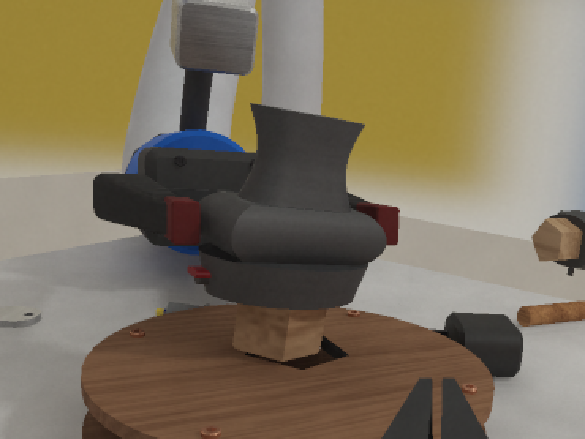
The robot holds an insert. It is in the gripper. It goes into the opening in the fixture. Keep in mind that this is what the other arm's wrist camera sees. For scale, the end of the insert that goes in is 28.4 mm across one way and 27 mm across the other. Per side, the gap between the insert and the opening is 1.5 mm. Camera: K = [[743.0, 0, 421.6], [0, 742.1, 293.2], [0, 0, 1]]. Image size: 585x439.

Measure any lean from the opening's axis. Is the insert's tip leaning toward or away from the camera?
It's leaning toward the camera.
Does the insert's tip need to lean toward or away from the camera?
It needs to lean away from the camera.
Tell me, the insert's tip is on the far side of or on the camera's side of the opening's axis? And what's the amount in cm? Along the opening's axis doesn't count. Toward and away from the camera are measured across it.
camera's side, 0.23 cm
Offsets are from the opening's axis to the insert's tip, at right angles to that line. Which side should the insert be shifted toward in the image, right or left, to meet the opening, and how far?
Right, 7.3 mm
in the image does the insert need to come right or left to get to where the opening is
right
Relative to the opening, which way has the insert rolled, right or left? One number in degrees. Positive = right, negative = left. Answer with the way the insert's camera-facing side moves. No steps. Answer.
+5.2
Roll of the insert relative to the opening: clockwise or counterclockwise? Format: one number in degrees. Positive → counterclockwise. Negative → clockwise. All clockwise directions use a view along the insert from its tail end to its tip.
+5.2
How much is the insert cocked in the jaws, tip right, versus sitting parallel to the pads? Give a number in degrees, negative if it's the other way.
-5.5
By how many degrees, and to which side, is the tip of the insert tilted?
5.0° to the left
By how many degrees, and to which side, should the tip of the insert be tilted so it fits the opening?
5.0° to the right
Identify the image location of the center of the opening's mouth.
(296,349)
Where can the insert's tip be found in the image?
(274,346)
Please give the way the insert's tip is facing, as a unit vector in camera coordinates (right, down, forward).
[-0.19, 0.96, 0.22]
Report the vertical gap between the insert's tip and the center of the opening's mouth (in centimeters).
0.14 cm
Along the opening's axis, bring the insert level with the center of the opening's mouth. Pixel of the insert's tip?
(273,350)
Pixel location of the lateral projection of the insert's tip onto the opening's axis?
(296,345)
